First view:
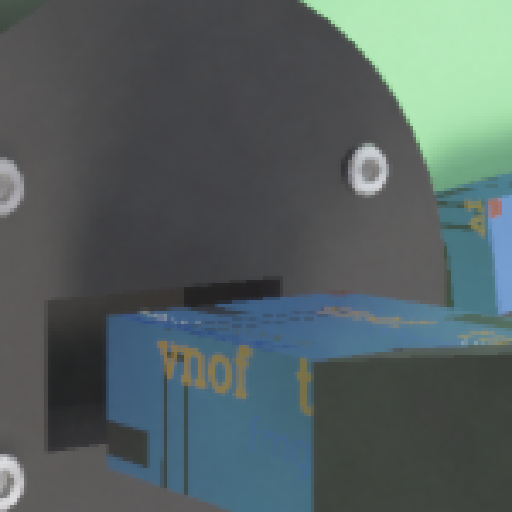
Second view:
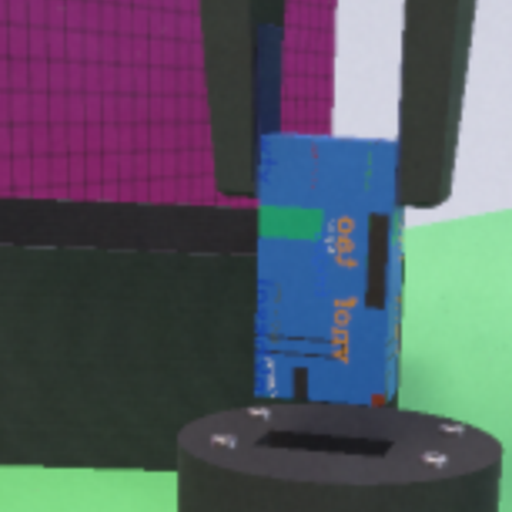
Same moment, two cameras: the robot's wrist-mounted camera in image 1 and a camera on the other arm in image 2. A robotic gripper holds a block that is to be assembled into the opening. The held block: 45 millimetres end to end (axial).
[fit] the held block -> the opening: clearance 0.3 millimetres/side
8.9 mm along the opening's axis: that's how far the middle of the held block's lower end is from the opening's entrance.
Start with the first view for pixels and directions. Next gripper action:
It's lined up and straight, so slide it straight in.
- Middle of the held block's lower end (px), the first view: (230, 374)
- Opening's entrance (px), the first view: (170, 360)
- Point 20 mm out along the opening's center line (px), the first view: (314, 393)
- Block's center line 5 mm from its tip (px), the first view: (266, 383)
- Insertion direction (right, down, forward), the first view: [-0.65, 0.00, 0.76]
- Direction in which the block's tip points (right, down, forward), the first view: [-0.66, 0.00, 0.75]
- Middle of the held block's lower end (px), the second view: (326, 395)
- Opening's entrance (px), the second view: (324, 443)
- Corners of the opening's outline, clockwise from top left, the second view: (251, 445), (269, 429), (395, 441), (383, 457)
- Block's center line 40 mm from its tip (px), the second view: (334, 167)
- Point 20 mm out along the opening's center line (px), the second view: (328, 334)
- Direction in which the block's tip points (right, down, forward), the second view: [-0.05, 0.96, 0.28]
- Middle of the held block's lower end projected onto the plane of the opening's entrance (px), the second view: (324, 443)
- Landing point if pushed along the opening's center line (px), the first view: (169, 360)
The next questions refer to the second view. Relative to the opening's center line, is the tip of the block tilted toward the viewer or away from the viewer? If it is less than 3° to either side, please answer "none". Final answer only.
none
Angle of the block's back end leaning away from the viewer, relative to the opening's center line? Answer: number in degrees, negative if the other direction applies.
0
